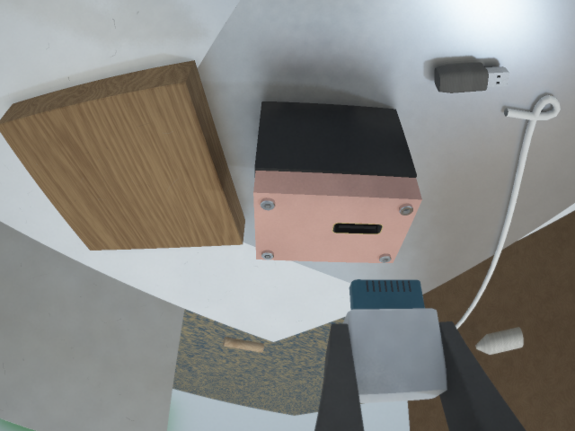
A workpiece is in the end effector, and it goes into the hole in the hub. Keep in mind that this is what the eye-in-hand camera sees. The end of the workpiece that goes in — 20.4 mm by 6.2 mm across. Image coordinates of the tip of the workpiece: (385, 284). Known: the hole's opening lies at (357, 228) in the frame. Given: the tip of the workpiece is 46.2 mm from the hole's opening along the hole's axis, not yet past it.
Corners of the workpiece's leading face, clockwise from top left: (352, 278), (421, 279), (414, 289), (348, 289)
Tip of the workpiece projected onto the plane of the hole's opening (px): (367, 169)
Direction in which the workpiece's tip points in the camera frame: [0.04, -0.77, 0.64]
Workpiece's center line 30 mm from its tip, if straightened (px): (396, 387)
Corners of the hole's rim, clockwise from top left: (334, 223), (383, 224), (379, 234), (332, 232)
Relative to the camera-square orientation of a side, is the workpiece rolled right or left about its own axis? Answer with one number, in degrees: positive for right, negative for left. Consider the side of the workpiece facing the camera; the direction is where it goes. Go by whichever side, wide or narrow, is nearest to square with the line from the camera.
18.1
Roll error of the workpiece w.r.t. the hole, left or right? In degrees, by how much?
0.0°
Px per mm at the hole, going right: 2.3
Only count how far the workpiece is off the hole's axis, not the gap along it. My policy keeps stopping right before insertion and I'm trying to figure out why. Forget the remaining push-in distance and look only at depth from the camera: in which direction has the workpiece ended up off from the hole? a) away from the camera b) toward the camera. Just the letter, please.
b
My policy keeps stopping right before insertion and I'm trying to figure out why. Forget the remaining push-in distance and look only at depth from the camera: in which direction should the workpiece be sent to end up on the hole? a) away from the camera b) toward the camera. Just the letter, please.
a
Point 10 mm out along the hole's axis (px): (359, 248)
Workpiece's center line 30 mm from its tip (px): (396, 387)
